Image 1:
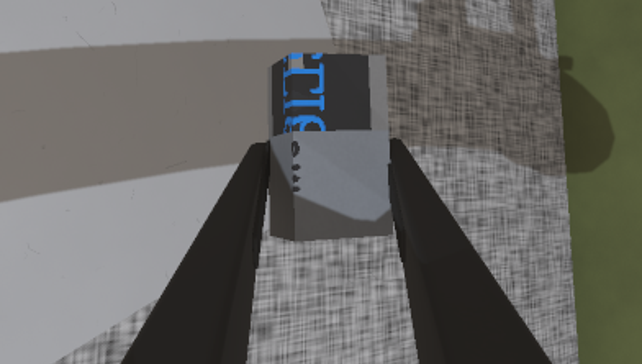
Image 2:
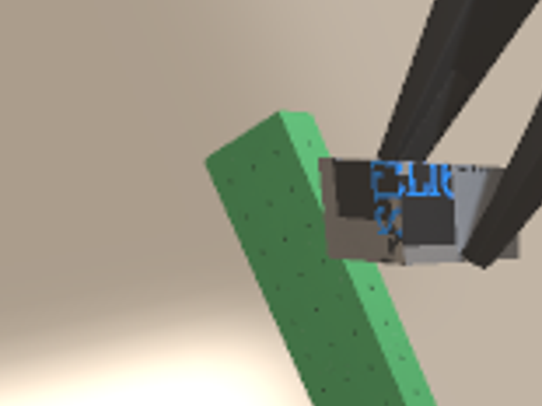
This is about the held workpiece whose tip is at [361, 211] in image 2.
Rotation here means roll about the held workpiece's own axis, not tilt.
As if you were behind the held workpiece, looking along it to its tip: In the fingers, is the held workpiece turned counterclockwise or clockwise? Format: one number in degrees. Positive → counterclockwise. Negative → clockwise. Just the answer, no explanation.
-18.1
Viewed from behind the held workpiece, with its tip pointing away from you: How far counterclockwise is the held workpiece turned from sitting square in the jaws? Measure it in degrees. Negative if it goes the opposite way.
-18.1
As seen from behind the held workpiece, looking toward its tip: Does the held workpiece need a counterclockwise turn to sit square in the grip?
Yes
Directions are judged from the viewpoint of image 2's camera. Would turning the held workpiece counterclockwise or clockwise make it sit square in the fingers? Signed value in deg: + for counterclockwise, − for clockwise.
-18.1
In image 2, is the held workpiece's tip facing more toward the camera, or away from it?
Toward
